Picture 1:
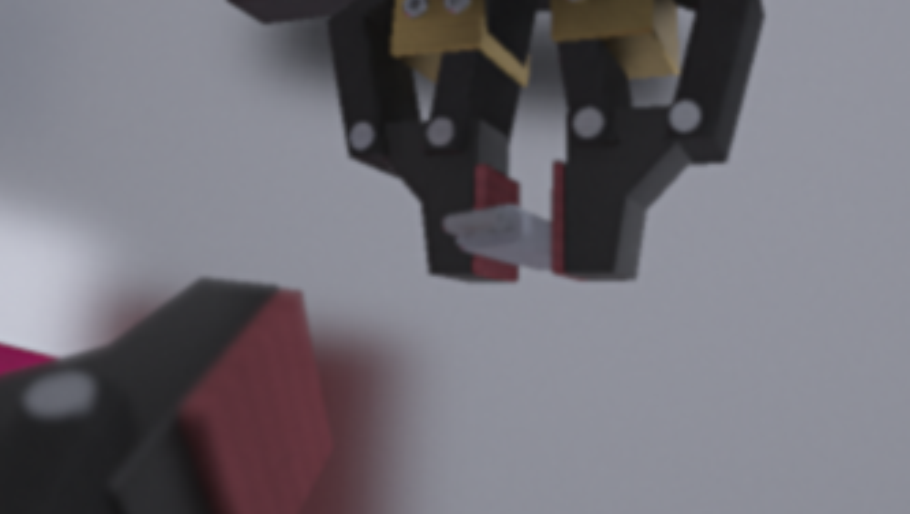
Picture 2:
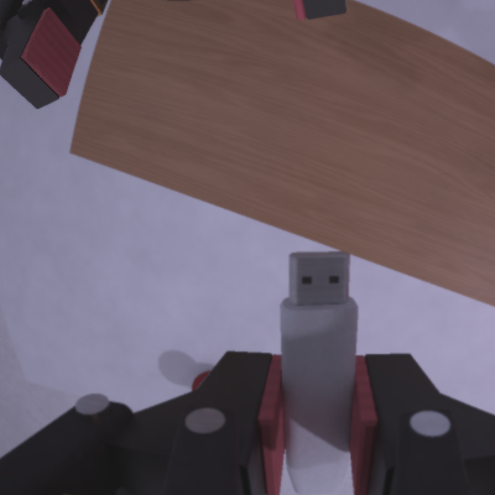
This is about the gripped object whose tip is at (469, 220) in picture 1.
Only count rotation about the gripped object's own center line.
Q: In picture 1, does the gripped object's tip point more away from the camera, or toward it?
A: Toward
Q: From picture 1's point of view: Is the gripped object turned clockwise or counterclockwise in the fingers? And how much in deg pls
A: 7 degrees counterclockwise
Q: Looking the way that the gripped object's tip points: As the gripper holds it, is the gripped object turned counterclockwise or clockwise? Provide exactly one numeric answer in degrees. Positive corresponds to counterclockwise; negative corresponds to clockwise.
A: -7
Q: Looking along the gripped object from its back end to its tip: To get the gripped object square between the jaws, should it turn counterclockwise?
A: Yes
